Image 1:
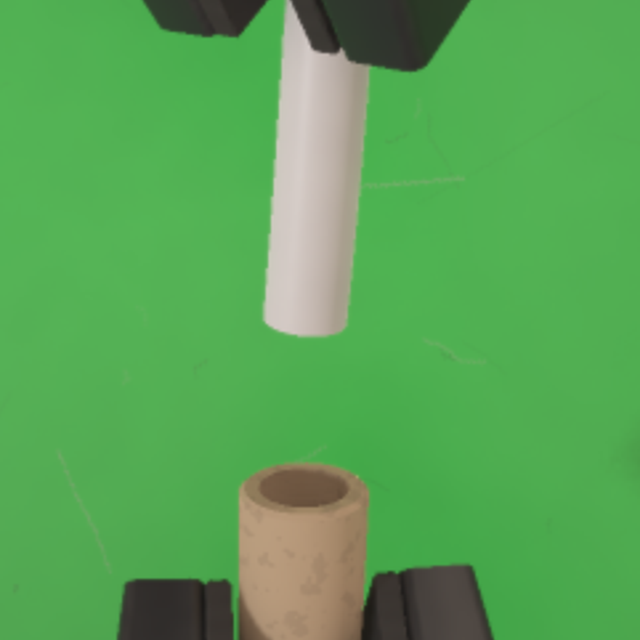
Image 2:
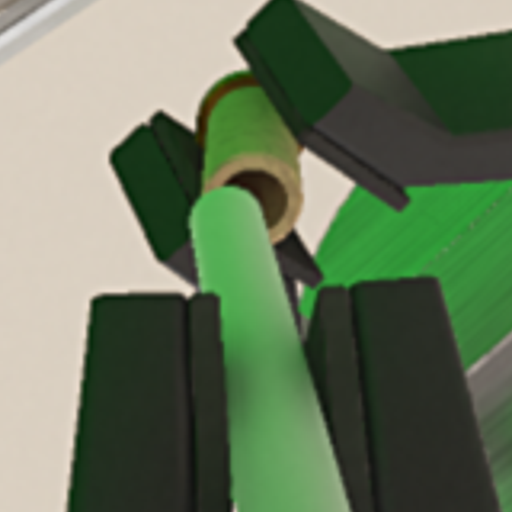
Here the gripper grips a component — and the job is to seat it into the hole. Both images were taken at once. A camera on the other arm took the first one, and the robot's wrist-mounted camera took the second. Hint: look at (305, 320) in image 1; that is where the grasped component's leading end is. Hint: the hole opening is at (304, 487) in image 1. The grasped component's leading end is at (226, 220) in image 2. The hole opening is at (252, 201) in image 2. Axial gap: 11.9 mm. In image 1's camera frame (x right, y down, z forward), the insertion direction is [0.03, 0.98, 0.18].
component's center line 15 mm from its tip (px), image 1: (321, 122)
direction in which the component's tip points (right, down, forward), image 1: [-0.04, 0.97, 0.25]
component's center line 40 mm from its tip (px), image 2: (280, 459)
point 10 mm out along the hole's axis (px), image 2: (252, 242)
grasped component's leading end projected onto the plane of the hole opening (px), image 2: (228, 173)
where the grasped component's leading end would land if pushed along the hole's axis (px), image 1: (303, 466)
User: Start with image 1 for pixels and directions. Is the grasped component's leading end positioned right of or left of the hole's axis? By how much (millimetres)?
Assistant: 0 mm
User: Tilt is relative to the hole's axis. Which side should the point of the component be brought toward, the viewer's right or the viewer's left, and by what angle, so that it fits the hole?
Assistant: The viewer's right, 5°
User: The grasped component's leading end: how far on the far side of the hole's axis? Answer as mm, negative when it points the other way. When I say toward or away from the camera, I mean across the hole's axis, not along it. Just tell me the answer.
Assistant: 4
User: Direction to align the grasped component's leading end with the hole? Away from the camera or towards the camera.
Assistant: towards
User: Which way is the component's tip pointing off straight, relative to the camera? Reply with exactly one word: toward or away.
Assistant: away
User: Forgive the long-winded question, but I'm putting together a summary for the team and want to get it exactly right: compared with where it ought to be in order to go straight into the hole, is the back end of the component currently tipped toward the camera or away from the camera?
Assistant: Toward
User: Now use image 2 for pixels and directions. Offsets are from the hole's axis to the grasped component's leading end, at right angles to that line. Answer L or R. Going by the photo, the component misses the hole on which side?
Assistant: L
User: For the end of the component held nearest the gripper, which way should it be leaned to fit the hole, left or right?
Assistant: left
